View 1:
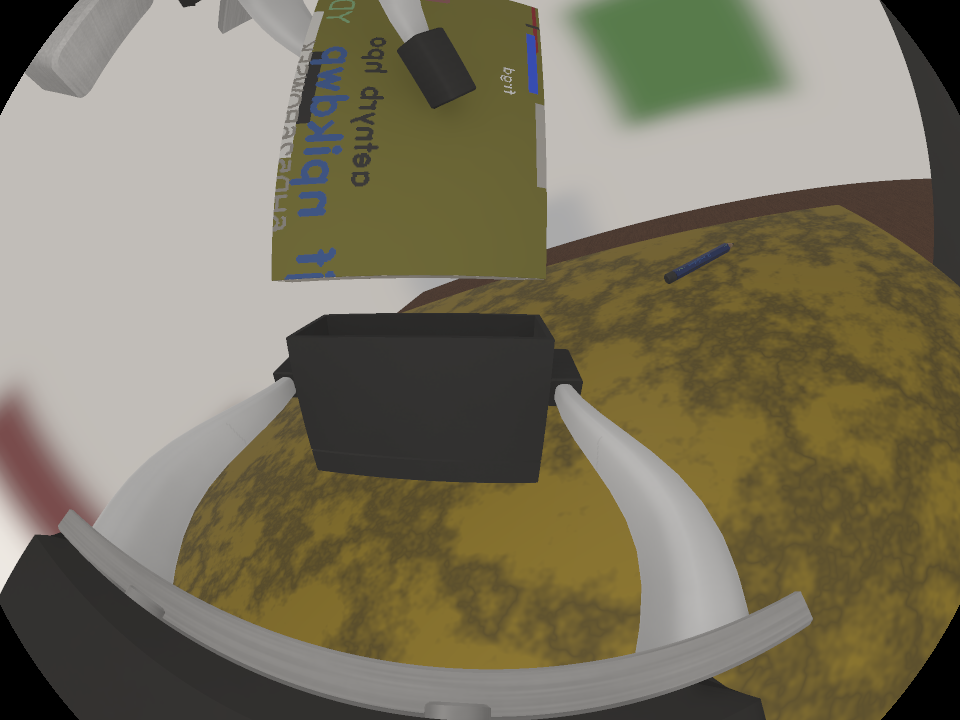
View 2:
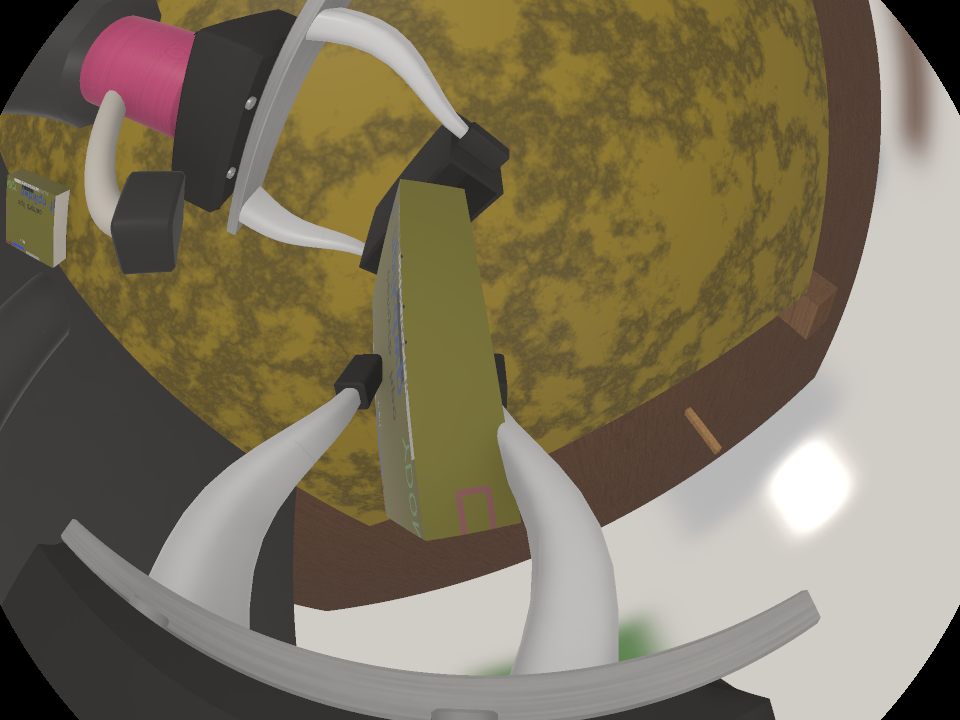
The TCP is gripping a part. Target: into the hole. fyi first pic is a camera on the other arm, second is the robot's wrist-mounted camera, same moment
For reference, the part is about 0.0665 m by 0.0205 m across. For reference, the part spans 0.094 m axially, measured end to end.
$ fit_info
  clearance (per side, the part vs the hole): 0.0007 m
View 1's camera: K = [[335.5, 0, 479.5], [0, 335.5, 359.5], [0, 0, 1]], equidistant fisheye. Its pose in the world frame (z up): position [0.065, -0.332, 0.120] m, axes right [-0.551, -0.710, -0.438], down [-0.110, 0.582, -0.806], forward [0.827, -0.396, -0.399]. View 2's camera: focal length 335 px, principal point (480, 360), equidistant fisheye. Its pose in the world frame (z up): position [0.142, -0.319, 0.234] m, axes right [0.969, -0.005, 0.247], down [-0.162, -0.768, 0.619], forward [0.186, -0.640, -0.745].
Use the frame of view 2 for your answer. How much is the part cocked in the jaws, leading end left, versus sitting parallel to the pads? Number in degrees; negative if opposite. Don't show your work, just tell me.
8
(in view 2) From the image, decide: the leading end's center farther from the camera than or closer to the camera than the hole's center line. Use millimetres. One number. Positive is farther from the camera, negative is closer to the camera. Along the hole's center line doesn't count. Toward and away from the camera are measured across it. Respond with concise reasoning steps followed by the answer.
View 2: leading end at (409, 250), hole at (421, 232)
View 1: leading end at (410, 276), hole at (418, 323)
Let g be the gap along the axis, d the offset away from view 2's camera, and s the offset to the right in view 2
s ≈ -3.8 mm
In view 2 it looks 7.2 mm out along the axis: 0.67 g + 0.74 d + 0.01 s = 7.2
In view 1 it looks 12.1 mm out along the axis: 0.96 g + 0.07 d + 0.25 s = 12.1
Solving: g = 13.8 mm, d = -2.7 mm
Answer: -2.7
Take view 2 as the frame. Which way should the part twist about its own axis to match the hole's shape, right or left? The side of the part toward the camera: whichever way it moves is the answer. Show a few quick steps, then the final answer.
Across its leading end, its midline runs from (382, 247) to (435, 252)
Matched to the hole, that would run from (385, 242) to (431, 257)
So it's rolled about 19° left
Answer: right
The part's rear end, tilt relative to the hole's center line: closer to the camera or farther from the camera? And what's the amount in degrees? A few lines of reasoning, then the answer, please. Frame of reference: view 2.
If it were straight, the part would be seen about 45° from end-on
It's seen about 50° from end-on
Its rear end leans 50 - 45 = 5° farther from the camera, so its leading end points closer to the camera
Answer: 5° farther
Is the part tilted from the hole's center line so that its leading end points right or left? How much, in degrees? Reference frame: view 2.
8° left
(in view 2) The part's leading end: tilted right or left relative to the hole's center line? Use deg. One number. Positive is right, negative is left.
-8
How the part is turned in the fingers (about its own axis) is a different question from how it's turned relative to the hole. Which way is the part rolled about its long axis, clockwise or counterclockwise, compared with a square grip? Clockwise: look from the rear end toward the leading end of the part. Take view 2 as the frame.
clockwise
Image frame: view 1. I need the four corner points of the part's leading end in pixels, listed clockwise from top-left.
(271, 280), (545, 279), (513, 280), (292, 282)
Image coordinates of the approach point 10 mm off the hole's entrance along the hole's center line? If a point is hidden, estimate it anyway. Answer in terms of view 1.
(417, 288)
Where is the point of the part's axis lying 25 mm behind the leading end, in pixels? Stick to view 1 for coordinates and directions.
(413, 183)
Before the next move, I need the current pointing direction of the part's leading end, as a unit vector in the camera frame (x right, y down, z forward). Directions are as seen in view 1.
[-0.02, 0.98, 0.21]
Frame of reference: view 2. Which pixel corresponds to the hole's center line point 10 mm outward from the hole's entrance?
(419, 249)
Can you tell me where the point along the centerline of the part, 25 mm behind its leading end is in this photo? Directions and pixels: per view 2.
(412, 306)
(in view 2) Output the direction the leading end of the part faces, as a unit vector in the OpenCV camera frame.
[-0.14, -0.93, 0.34]
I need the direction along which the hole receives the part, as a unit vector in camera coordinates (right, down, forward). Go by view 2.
[-0.02, -0.89, 0.45]
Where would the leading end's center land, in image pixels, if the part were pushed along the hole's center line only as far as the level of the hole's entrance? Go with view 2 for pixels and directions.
(413, 226)
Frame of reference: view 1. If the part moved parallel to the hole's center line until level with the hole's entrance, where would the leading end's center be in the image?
(412, 328)
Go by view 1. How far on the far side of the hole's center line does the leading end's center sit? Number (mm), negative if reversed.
-4.3
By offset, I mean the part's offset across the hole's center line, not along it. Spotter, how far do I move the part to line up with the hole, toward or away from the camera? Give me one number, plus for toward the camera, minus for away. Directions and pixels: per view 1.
-4.3 mm
